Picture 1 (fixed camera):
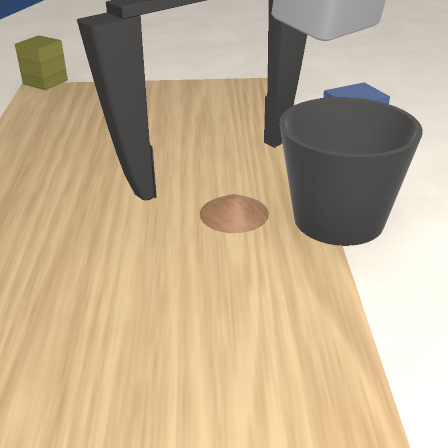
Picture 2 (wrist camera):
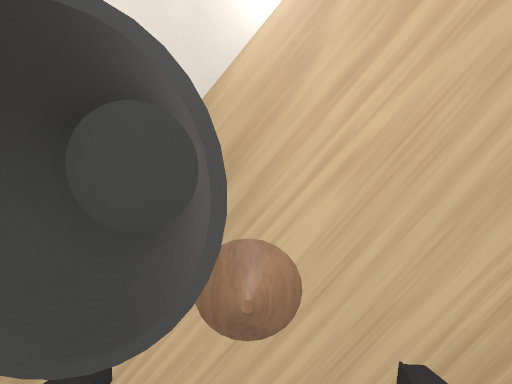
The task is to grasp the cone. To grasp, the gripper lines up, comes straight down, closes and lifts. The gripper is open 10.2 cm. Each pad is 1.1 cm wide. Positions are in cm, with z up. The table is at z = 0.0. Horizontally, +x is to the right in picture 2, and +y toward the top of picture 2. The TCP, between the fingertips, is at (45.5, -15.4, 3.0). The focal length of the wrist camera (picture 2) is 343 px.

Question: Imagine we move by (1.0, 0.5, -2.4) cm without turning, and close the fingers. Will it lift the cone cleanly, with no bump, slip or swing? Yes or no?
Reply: No

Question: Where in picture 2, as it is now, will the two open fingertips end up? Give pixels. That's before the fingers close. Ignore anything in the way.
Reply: (158, 317) and (397, 326)

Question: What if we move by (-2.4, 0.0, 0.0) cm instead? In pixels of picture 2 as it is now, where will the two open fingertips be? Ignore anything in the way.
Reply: (44, 366) and (330, 375)

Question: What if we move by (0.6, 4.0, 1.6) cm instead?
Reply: (101, 277) and (447, 291)
